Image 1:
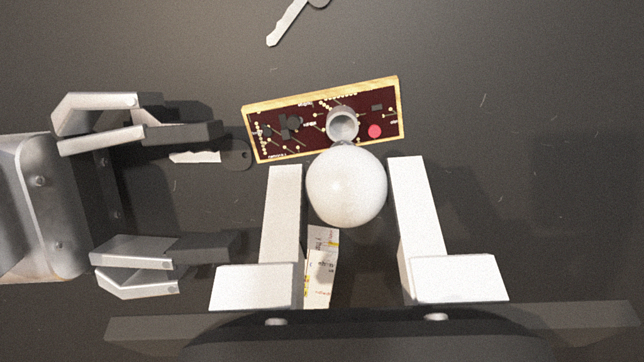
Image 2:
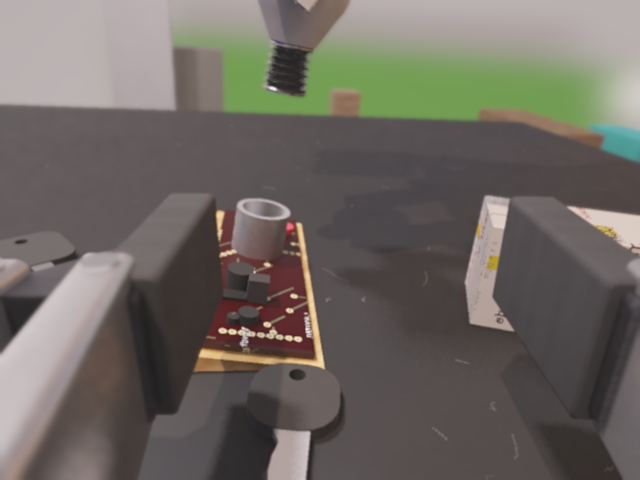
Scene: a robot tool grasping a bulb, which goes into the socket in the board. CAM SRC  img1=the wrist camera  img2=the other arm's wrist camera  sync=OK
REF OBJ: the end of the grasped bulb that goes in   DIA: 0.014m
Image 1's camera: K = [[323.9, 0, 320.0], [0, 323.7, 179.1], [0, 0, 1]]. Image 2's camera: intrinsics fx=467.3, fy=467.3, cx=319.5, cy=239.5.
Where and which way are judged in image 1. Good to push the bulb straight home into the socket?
Yes. It's lined up and straight, so slide it straight in.

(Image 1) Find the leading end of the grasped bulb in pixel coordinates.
[343, 153]

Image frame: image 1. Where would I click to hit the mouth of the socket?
[342, 127]

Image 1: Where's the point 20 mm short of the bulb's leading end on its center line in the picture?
[345, 172]

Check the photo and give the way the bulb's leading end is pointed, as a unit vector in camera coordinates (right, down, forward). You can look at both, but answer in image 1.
[0.04, -0.44, 0.90]

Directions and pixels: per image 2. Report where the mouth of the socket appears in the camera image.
[264, 208]

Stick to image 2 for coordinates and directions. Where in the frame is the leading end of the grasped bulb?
[284, 91]

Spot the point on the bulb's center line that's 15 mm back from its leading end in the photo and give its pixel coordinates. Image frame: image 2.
[293, 39]

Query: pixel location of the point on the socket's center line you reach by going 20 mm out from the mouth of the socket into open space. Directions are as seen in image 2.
[273, 151]

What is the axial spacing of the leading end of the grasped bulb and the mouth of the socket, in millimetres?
39.0

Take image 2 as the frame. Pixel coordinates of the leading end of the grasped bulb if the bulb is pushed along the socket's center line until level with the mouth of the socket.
[264, 208]

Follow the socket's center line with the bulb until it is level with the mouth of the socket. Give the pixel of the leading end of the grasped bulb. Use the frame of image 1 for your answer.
[342, 127]
